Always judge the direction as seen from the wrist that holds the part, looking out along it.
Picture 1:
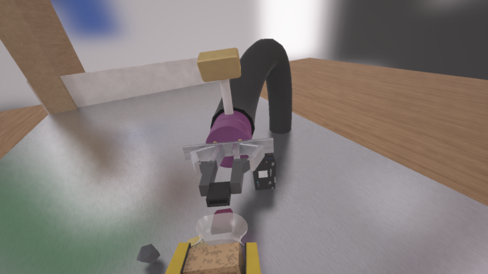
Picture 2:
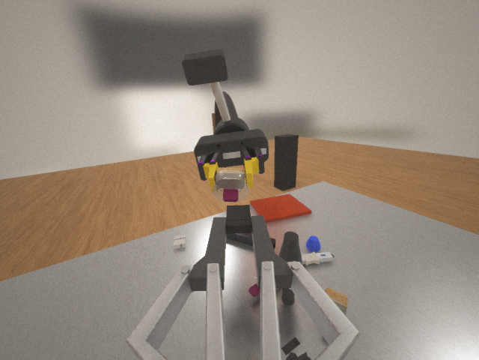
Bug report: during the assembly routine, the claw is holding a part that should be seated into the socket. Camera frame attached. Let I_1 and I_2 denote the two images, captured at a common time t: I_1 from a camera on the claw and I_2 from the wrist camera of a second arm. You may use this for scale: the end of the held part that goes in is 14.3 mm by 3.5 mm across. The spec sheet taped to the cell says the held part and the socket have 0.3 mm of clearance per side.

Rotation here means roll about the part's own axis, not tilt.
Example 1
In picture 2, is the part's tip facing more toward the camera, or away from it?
toward
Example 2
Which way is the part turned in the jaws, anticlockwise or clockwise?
anticlockwise
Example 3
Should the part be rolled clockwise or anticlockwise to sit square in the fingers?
clockwise
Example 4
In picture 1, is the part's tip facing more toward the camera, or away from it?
away
